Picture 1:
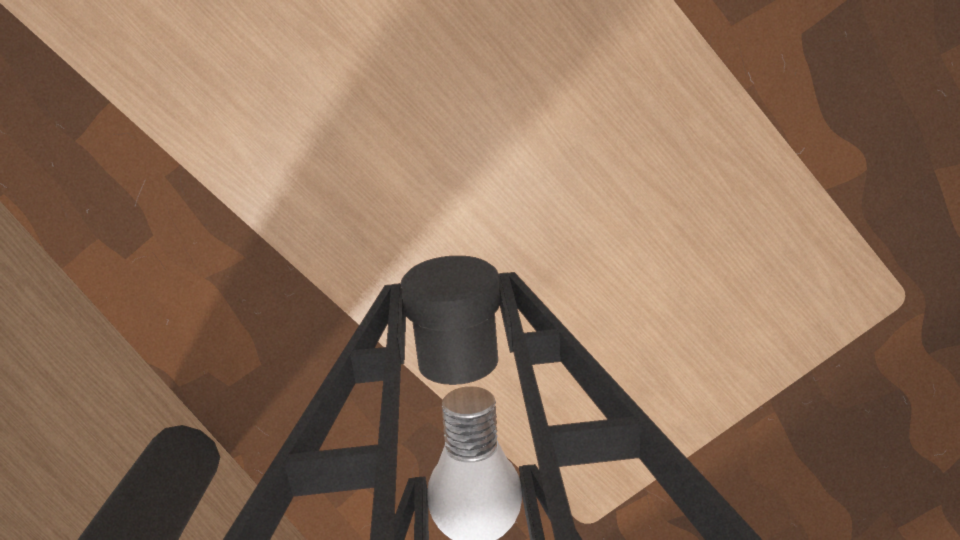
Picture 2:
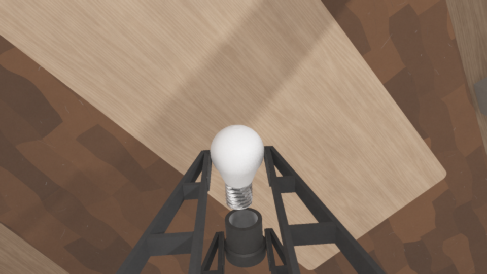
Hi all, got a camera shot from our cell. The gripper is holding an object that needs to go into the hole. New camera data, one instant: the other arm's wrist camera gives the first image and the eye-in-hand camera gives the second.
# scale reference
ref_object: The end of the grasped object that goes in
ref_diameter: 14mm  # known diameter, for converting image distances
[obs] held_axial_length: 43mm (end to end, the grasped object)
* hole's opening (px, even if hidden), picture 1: (458, 361)
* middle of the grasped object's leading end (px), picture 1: (468, 399)
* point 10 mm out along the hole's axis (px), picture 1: (461, 394)
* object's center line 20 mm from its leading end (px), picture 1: (472, 464)
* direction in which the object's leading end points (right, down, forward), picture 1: [-0.05, -0.92, -0.38]
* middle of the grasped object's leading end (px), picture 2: (239, 201)
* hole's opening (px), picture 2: (243, 218)
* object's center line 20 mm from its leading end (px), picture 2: (237, 169)
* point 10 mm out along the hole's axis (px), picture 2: (242, 202)
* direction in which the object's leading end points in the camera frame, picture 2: [0.02, 0.89, 0.46]
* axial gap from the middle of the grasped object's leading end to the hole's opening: 11.3 mm
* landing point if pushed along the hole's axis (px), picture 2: (240, 219)
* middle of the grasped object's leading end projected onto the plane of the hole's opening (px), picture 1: (464, 362)
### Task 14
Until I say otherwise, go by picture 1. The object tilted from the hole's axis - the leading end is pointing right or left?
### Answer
right
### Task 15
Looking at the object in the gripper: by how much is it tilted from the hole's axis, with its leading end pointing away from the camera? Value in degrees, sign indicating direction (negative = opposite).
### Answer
3
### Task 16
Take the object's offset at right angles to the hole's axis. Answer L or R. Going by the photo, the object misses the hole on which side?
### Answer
R
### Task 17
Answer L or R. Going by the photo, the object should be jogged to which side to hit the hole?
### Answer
L
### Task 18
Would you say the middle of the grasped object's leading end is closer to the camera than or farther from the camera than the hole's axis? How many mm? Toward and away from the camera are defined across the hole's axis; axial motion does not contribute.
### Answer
0.8 mm closer
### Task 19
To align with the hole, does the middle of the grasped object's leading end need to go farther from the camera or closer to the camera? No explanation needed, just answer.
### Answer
farther
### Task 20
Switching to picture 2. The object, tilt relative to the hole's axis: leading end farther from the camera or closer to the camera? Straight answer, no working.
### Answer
farther
